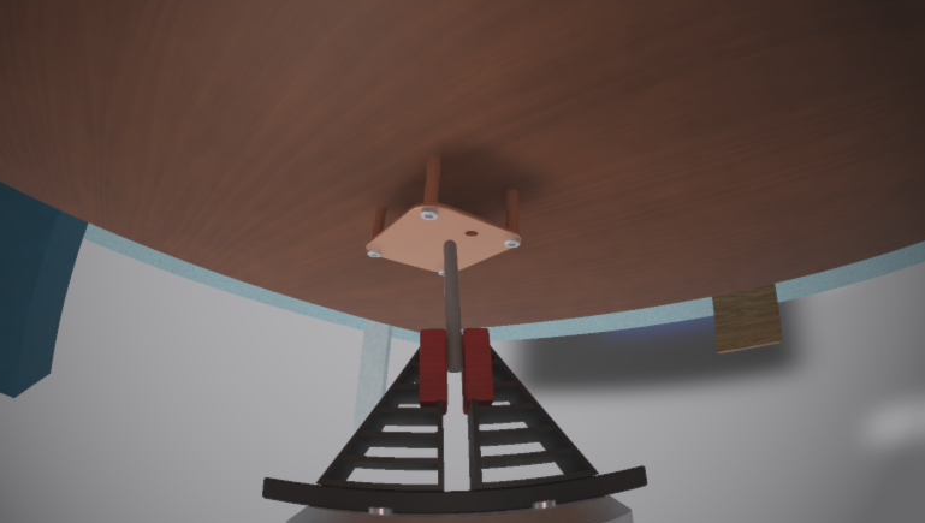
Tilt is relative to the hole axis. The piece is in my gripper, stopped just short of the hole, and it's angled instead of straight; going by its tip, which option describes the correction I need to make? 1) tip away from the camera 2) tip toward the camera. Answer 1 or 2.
2
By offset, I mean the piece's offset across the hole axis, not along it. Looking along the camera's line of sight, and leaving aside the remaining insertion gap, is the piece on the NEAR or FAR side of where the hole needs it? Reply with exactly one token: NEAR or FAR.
NEAR
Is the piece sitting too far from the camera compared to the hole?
No
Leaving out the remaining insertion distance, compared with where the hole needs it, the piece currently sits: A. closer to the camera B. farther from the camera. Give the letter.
A
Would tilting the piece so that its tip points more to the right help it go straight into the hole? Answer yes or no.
yes
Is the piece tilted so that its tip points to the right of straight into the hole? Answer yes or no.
no
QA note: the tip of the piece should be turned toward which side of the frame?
Right
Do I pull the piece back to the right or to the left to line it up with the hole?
right
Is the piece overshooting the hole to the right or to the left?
left
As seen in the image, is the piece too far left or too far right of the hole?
Too far left
